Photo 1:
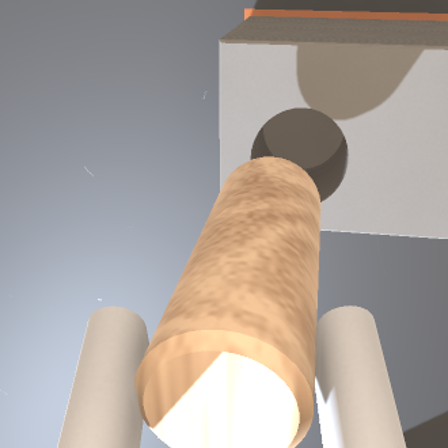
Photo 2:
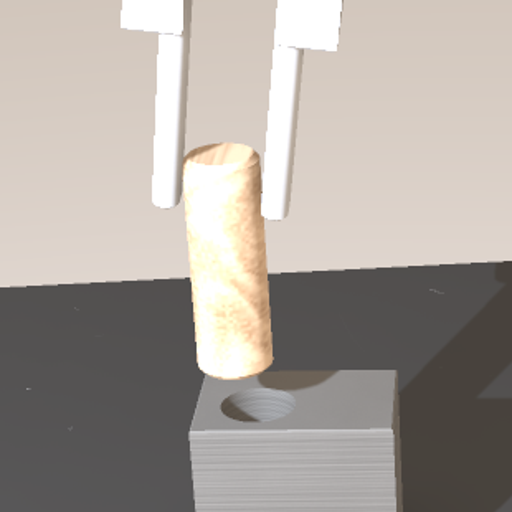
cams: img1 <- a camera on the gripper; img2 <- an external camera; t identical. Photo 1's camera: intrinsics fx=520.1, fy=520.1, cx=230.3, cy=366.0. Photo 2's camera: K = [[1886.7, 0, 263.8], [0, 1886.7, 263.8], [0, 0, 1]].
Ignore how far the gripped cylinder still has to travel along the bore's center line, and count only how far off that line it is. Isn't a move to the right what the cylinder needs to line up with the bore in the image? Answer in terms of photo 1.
Yes

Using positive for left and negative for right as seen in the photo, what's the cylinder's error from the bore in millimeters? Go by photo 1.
+5.4 mm

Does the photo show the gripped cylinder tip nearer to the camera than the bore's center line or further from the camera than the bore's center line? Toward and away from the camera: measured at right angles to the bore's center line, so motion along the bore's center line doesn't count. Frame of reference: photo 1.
further

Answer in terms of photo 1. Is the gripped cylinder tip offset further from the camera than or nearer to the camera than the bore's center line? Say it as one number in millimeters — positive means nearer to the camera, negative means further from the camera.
-7.3

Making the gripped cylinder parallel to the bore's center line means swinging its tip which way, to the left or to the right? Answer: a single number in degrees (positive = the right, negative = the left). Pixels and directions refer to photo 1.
0.0
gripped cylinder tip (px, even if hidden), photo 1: (269, 207)
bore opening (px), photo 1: (298, 160)
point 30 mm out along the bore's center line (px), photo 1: (292, 199)
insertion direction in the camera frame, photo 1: [0.15, -0.61, 0.78]
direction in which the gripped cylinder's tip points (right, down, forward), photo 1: [0.15, -0.61, 0.78]
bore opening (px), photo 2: (258, 404)
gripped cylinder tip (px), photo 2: (235, 365)
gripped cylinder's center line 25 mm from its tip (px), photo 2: (231, 301)
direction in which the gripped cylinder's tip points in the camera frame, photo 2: [0.06, 0.92, 0.38]
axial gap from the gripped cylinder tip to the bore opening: 19.0 mm
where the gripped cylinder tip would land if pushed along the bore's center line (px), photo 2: (239, 413)
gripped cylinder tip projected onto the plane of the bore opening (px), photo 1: (275, 182)

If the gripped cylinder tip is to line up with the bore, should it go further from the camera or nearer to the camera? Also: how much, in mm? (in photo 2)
5.7 mm further

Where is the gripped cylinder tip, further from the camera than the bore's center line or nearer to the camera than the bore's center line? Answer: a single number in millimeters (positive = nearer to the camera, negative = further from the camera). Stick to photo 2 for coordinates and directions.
5.7

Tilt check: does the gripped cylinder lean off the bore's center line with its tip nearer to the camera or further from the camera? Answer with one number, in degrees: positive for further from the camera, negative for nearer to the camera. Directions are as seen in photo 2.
0.0
